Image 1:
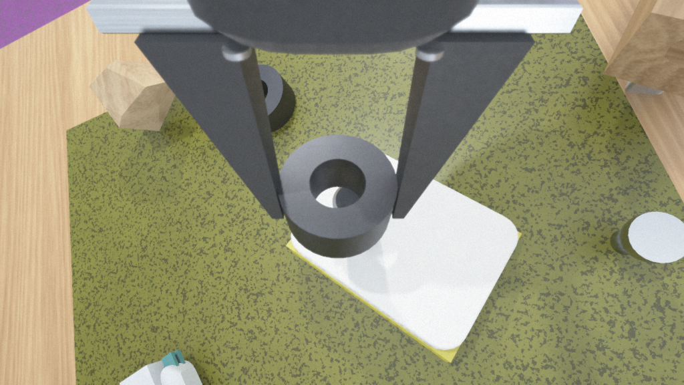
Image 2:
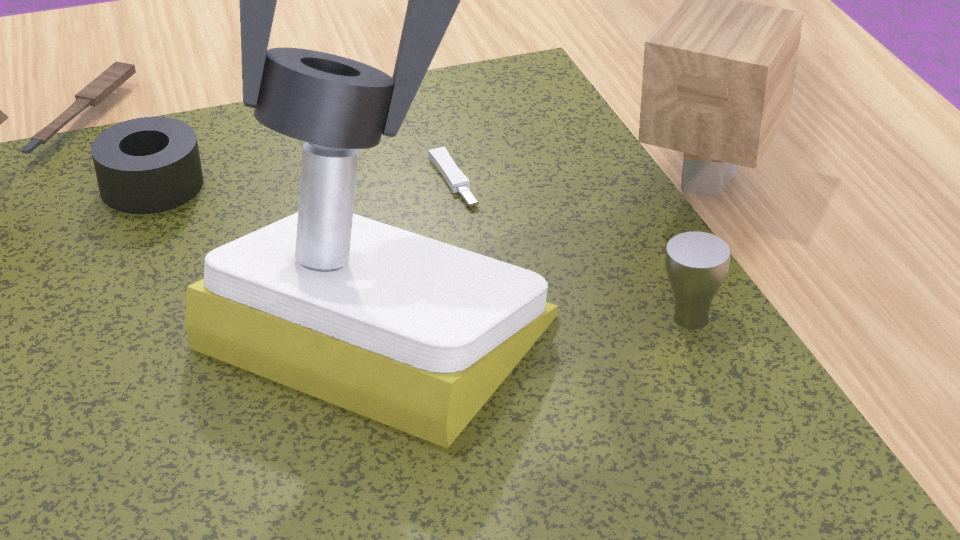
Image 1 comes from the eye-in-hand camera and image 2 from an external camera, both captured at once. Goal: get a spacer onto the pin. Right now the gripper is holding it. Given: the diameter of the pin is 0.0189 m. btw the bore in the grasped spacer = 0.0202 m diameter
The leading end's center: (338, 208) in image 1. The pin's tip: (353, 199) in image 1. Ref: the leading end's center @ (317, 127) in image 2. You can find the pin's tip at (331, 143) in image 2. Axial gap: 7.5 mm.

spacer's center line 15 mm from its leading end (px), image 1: (337, 190)
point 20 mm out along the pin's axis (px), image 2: (335, 86)
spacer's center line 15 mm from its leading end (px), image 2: (326, 84)
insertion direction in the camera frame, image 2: [-0.12, 0.91, 0.39]
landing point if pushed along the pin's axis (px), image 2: (315, 149)
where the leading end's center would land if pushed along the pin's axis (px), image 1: (340, 215)
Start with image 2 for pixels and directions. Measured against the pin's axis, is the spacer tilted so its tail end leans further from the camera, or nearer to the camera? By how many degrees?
4 deg further
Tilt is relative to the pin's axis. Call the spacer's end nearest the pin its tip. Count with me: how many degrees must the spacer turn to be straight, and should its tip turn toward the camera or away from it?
4 degrees, away from the camera.
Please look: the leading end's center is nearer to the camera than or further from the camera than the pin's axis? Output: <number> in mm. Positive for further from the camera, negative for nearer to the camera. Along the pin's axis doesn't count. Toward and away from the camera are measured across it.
-7.5
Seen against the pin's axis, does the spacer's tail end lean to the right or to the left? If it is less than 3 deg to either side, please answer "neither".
right
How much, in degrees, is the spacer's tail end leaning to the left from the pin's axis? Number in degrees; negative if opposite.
-8
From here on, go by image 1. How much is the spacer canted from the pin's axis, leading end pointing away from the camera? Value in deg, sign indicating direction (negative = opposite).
-1
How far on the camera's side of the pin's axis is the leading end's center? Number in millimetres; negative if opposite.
5.5
